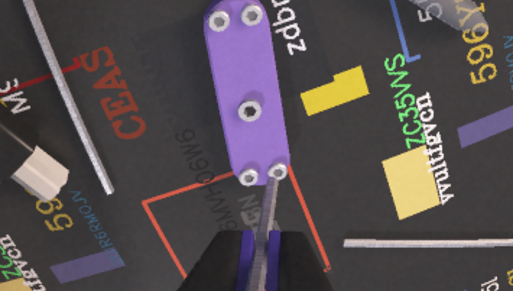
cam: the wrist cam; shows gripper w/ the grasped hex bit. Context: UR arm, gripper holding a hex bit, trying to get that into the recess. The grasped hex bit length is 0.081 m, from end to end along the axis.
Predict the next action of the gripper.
Tilt the hex bit's tail end 6° to the right and 21° further from the camera, pivoting on its tip. Roll it 9° anticlockwise, as seen from its tail end. Move the hex bit 1.7 mm to the left and 8.4 mm nearer to the camera. Then slide it straight in.
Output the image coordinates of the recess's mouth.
(249,111)
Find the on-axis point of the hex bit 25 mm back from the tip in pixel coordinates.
(267,209)
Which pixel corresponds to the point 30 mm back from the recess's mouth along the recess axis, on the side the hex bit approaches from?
(262,165)
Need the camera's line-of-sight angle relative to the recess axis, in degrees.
30
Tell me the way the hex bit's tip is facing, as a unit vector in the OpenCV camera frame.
[0.00, 0.00, 1.00]
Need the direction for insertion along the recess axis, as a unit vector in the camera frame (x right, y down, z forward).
[-0.18, -0.33, 0.93]
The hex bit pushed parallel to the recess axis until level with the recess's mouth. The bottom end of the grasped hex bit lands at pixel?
(260,133)
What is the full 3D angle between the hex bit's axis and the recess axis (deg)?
22
